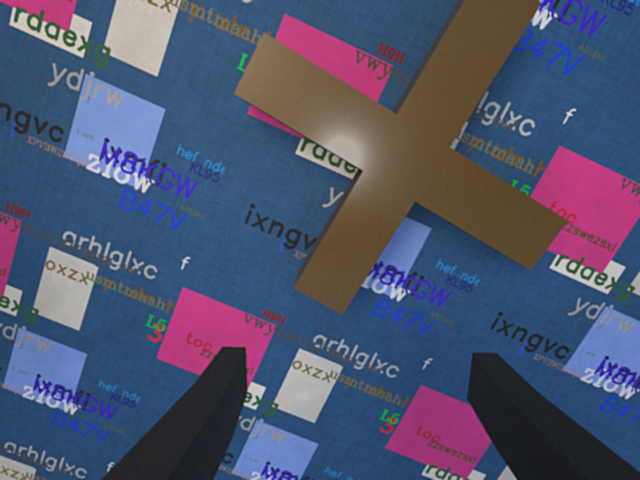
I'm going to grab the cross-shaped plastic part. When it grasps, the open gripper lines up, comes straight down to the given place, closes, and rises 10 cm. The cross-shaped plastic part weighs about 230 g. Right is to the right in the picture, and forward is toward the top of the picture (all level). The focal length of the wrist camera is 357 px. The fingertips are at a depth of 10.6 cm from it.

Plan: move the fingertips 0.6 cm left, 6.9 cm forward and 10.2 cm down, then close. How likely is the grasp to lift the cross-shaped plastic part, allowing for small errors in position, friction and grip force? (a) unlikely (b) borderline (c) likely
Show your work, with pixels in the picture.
Open fingertips: (271, 143) and (395, 144)
Their height above the table: 0.7 cm
Way in: a finger hits the cross-shaped plastic part at (420, 126).
Answer: a

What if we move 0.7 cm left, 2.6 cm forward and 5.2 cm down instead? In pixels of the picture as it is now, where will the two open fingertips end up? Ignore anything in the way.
(254, 244) and (410, 247)

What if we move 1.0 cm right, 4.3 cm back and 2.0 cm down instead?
(289, 442) and (464, 447)
